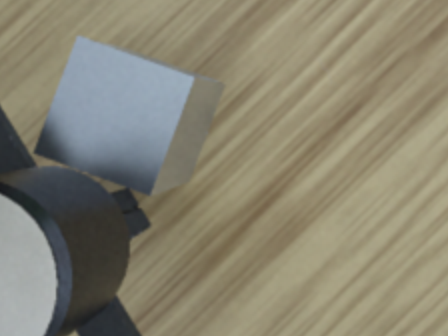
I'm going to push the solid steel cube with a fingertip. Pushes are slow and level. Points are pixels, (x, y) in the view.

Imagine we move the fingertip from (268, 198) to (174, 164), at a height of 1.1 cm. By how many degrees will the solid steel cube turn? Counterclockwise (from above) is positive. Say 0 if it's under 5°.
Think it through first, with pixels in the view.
In the view, it goes mostly left.
The center of mass is at (138, 115). Projected to the push's height, it's at (150, 115).
The push's line passes below the center of mass.
Pushing left, below the center of mass, turns it clockwise.
Answer: -28
